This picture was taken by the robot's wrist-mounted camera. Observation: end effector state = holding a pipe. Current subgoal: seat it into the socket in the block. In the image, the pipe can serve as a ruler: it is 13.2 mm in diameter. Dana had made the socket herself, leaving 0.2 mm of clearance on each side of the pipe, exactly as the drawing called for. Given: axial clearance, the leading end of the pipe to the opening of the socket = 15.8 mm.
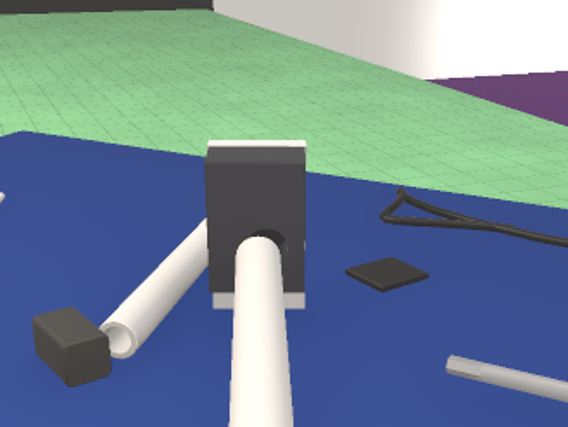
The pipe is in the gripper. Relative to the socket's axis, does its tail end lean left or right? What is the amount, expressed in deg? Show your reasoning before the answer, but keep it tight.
Tip at [258, 257]
50 mm back along its center line: [259, 336]
If it were straight, that would be at [252, 331]
The difference has a component of 7.4 px right
At about 4.08 px/mm, that's 7.4 / 4.08 = 1.8 mm
Its tail end leans asin(1.8 / 50) = 2° that way, so its tip points left
So: right, 2 degrees
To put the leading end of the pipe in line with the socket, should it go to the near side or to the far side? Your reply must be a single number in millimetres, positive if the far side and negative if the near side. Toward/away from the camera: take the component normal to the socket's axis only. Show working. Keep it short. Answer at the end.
Tip at [258, 257], socket at [266, 248]
Gap along the axis ≈ 15.8 mm
Pushed straight in, it lands at [259, 238]
Its miss has a component of 9.6 px to the near side
Scale that way ≈ 2.97 px/mm
Offset = 9.6 / 2.97 = 3.2 mm
So: 3.2
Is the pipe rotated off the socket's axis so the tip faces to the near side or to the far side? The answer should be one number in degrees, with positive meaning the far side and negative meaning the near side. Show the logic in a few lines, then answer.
Tip at [258, 257]
50 mm back along its center line: [259, 336]
If it were straight, that would be at [252, 331]
The difference has a component of 4.7 px to the far side
At about 3.65 px/mm, that's 4.7 / 3.65 = 1.3 mm
Its tail end leans asin(1.3 / 50) = 1° that way, so its tip points to the near side
So: -1
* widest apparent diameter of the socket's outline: 43 px
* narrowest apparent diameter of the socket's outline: 40 px
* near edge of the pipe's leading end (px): [259, 236]
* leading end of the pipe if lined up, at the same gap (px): [265, 267]
